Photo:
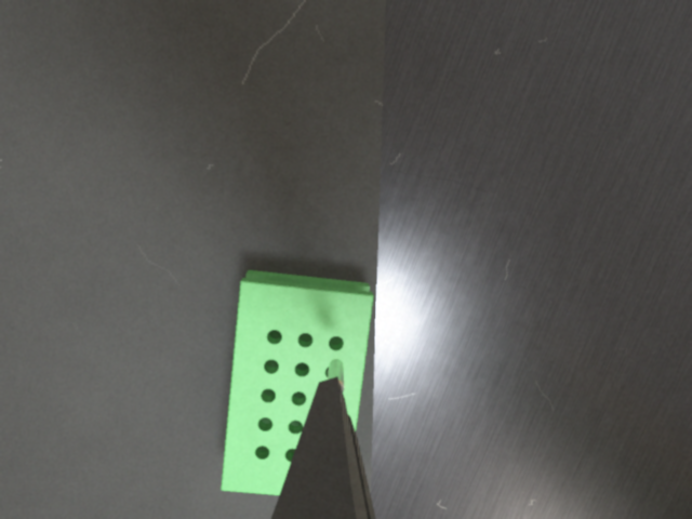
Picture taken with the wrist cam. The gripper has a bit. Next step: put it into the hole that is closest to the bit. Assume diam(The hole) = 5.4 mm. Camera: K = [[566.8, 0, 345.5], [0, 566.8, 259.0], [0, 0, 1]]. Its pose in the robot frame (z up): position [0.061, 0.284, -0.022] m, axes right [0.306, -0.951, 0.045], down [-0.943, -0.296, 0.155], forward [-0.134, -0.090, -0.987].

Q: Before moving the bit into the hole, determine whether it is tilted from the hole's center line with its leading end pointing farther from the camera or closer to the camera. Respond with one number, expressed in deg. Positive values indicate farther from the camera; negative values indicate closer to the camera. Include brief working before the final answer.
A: If it were straight, the bit would be seen about 20° from end-on
It's seen about 12° from end-on
Its tail end leans 20 - 12 = 8° closer to the camera, so its leading end points farther from the camera
Answer: +8
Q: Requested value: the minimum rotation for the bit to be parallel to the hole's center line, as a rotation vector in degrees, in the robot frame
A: [4, -7, 0]
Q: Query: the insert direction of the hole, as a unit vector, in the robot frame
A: [0.00, 0.00, -1.00]
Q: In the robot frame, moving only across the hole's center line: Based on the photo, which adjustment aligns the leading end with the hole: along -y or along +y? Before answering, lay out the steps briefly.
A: Move right ≈ 0.6 mm, along [0.38, -0.92, 0.00]
Move farther from the camera ≈ 0.2 mm, along [-0.92, -0.38, 0.00]
y: 0.6 × -0.92 + 0.2 × -0.38 = -0.6 mm
Answer: -y
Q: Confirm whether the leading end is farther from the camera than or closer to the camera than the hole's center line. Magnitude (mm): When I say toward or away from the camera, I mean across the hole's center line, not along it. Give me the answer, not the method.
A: 0.2 mm closer
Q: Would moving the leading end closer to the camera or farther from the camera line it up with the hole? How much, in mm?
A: 0.2 mm farther
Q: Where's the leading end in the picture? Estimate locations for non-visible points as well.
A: (336, 365)
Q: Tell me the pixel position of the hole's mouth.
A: (336, 343)
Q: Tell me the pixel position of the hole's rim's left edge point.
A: (328, 344)
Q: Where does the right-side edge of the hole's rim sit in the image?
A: (343, 342)
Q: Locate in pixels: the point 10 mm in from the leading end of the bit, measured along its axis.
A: (336, 373)
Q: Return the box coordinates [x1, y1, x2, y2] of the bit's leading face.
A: [330, 360, 342, 371]
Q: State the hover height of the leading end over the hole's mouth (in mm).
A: 23.5
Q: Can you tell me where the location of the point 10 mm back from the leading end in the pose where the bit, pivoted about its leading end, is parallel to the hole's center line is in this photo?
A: (337, 377)
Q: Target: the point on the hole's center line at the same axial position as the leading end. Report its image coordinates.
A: (338, 366)
